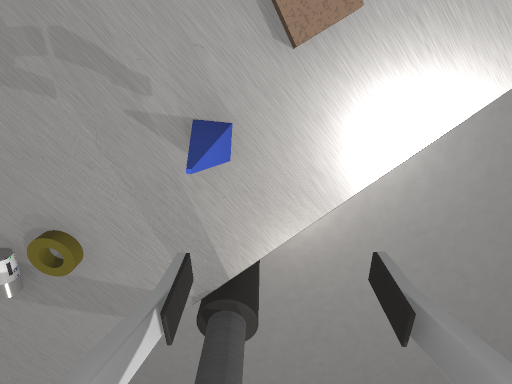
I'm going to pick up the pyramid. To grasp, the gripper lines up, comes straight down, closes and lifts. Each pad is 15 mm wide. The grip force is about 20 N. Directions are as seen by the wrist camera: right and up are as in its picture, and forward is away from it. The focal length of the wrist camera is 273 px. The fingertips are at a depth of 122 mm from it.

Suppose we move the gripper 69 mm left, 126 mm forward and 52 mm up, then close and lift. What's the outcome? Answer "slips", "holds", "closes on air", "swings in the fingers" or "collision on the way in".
holds

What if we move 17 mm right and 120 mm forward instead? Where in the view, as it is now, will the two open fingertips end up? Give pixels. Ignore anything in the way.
(242, 229) and (332, 228)

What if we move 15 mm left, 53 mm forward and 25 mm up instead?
(187, 205) and (311, 204)
